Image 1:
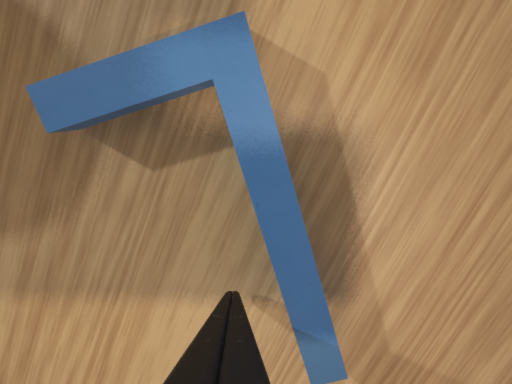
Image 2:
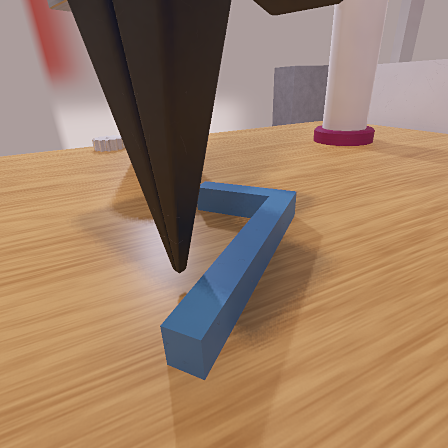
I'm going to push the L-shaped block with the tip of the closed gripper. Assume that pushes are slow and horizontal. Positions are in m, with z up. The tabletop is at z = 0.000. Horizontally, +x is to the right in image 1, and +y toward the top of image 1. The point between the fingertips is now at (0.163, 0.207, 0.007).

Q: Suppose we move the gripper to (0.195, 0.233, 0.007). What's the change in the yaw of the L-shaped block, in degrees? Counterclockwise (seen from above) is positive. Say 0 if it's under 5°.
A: 15
